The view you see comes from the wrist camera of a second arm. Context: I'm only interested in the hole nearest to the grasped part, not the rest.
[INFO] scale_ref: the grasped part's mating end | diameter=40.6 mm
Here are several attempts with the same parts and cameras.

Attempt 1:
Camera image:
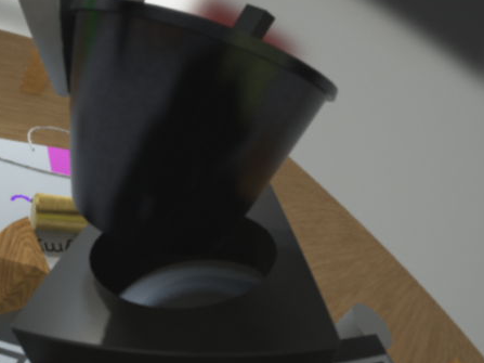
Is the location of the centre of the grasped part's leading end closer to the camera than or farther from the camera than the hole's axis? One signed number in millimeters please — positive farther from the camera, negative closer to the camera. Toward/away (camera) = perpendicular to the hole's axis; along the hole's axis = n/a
+1.9
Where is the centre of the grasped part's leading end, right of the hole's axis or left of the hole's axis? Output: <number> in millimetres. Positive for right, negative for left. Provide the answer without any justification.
-6.7
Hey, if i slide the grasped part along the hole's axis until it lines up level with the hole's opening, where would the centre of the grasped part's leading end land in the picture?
[156, 242]

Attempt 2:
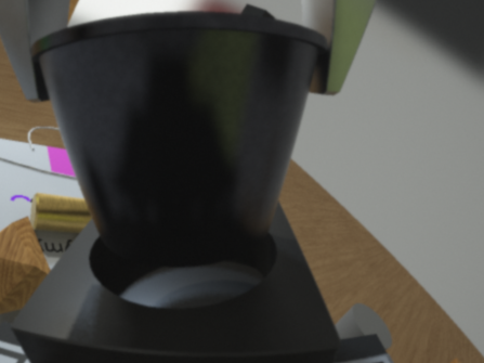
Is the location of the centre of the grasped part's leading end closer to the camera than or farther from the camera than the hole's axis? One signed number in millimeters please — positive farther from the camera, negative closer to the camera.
-2.5
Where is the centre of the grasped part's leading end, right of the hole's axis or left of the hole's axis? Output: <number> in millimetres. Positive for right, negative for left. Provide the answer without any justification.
+0.8
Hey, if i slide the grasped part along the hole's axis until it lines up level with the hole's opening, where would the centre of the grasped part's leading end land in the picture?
[185, 249]
